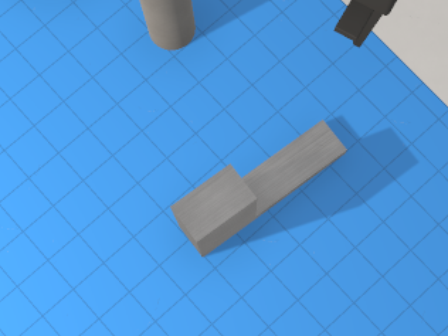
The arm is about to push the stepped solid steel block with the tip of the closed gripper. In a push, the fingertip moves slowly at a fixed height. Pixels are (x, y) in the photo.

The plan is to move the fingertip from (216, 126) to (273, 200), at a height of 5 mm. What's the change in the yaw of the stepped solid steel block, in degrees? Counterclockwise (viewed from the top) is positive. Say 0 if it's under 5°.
-34
